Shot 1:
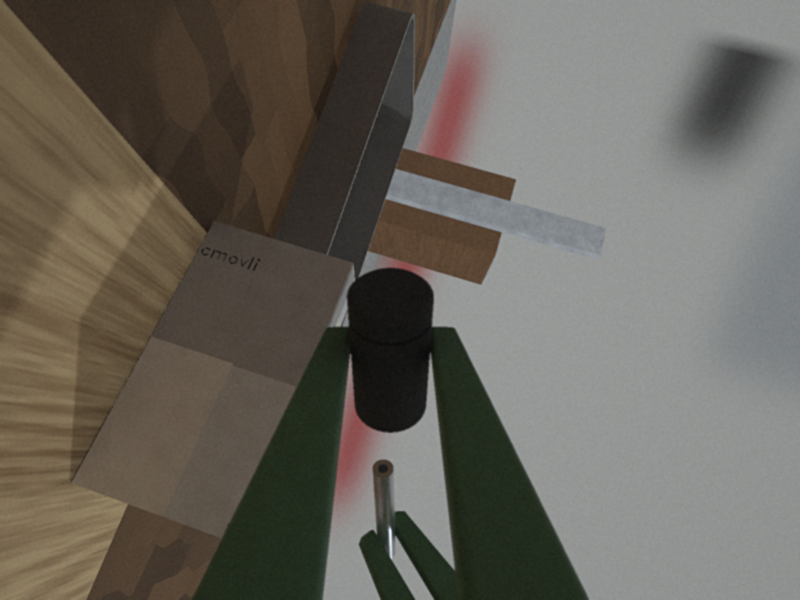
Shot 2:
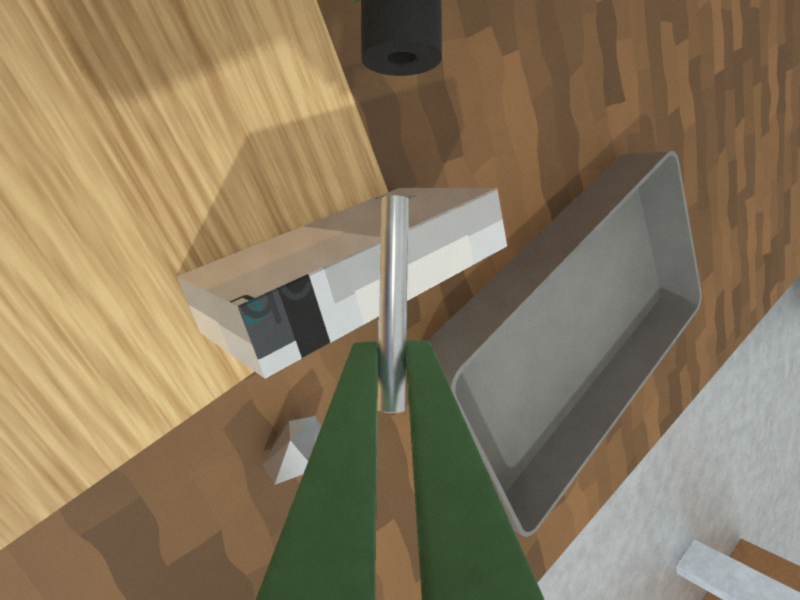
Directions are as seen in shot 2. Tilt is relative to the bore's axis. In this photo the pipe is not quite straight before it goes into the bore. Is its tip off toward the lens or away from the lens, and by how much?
Away from the lens, 4°

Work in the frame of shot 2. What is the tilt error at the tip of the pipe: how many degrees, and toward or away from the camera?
4° away from the camera

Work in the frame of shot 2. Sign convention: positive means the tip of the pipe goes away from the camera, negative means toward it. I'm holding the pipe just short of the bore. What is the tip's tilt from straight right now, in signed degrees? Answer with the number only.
4

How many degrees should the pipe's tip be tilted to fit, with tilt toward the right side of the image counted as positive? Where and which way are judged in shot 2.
-2°

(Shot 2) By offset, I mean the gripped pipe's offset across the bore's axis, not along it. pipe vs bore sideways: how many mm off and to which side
2 mm, left

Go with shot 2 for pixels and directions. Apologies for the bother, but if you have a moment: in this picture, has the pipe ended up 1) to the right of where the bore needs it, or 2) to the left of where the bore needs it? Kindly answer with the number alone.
2

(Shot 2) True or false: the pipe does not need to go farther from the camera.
True

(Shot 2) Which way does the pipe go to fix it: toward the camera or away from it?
Toward the camera, 1 mm.
